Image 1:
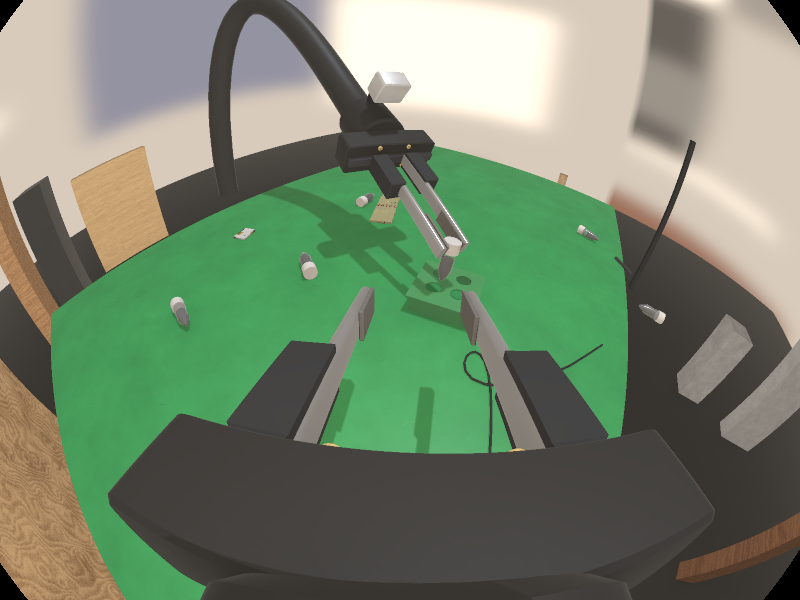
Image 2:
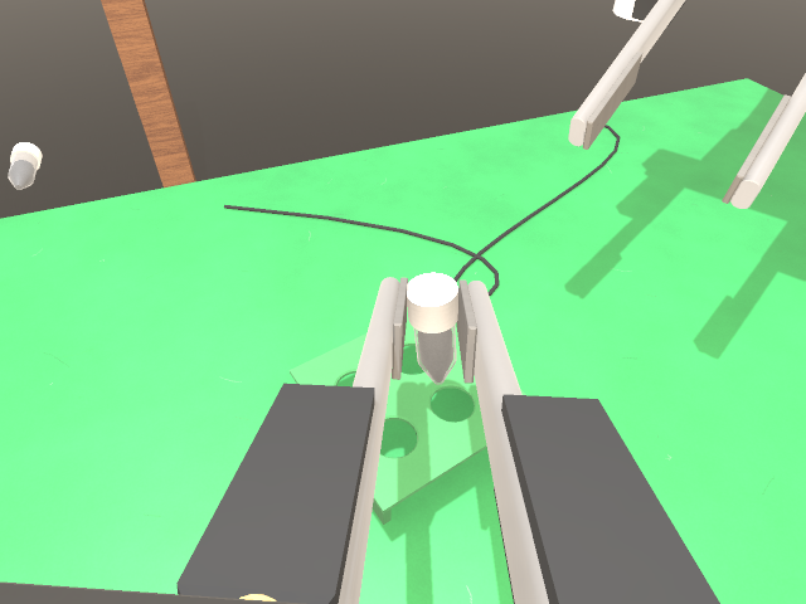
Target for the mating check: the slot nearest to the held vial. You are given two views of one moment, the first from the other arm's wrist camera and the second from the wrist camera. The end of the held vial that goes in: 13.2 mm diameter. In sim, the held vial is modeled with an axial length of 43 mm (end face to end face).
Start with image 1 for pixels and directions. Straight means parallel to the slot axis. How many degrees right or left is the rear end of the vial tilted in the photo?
5° right.

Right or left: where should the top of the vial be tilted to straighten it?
left

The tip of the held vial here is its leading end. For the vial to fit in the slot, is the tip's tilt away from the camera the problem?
No

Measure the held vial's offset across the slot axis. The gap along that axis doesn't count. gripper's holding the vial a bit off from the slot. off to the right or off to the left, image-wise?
to the right

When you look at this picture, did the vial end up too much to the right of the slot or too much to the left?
right

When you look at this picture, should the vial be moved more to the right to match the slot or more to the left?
left

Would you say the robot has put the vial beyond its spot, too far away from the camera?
Yes
